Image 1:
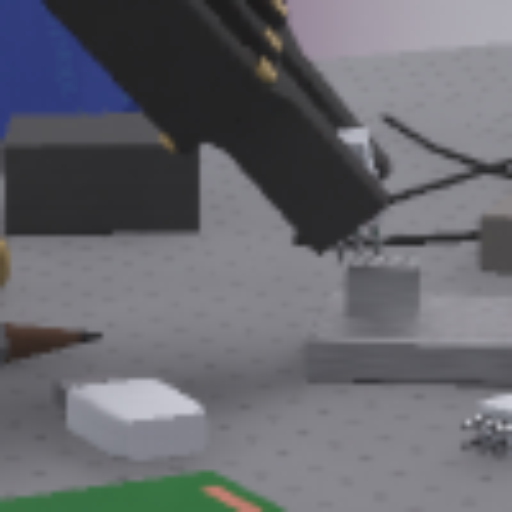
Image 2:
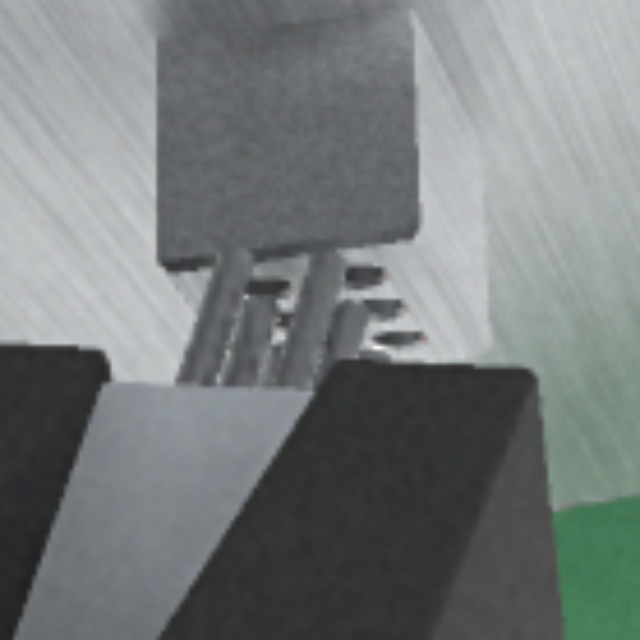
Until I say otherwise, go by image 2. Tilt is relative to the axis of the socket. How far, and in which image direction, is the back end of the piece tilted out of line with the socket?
15° to the left

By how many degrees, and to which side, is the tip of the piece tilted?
15° to the right

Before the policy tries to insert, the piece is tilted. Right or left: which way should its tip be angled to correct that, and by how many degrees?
Left, 15 degrees

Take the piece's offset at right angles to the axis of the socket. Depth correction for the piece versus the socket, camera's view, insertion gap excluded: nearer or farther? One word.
farther

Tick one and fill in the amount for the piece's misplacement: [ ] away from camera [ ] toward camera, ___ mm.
Toward camera, 4.4 mm

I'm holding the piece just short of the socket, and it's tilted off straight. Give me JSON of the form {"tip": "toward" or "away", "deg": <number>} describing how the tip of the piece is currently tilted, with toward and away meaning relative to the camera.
{"tip": "away", "deg": 7}

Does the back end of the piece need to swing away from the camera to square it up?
Yes

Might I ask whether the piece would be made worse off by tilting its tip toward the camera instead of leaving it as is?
No

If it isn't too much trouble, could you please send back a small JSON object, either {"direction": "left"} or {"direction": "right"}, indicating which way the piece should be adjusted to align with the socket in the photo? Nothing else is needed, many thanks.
{"direction": "right"}

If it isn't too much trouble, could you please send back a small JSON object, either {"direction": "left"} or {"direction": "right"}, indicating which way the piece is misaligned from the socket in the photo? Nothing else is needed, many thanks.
{"direction": "left"}
